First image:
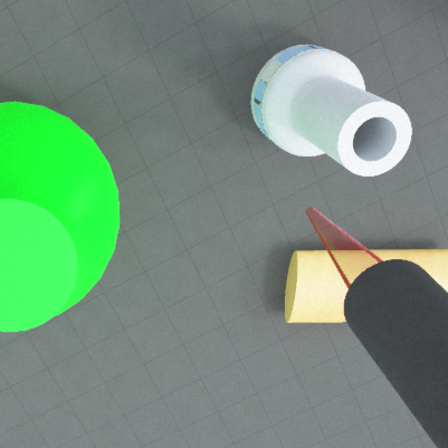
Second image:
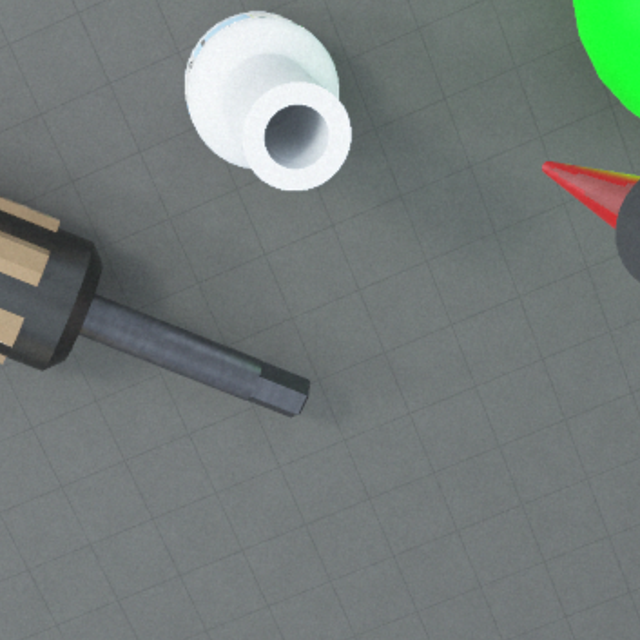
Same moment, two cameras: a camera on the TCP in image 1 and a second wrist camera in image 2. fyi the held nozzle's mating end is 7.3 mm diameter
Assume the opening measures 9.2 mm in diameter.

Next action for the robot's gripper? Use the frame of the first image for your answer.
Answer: Swing the held nozzle's tail end 3 degrees toward the top of the picture, pivoting on its tip. Move the held nozzle 23.6 mm to the right and 4.8 mm toward the top of the picture. Then push it straight in.
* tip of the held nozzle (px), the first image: (310, 210)
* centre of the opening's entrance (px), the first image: (374, 139)
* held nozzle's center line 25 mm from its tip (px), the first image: (355, 263)
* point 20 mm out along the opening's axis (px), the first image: (410, 160)
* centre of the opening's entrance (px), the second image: (296, 137)
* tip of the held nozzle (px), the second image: (548, 167)
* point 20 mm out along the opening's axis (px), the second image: (316, 162)
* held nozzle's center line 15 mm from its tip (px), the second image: (592, 186)
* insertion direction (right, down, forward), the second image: [-0.01, -0.29, 0.96]
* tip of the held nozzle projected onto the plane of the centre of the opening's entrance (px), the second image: (467, 118)
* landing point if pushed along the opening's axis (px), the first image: (260, 162)

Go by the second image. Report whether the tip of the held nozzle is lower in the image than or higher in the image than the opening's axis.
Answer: higher

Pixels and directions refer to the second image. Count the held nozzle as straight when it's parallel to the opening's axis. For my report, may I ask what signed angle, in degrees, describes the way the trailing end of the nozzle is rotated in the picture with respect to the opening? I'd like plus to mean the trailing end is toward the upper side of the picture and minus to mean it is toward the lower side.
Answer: +3°

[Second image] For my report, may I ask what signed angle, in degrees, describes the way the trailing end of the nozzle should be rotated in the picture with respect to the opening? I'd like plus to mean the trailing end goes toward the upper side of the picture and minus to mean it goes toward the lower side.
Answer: -3°
